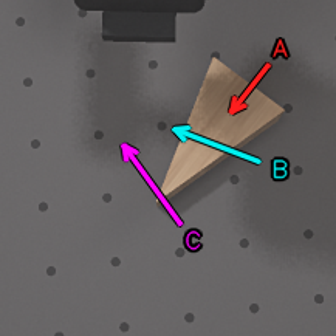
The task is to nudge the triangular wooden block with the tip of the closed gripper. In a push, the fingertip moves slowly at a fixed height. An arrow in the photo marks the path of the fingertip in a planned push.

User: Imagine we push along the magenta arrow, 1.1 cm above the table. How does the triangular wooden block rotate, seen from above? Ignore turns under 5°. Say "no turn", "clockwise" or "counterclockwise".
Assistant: clockwise
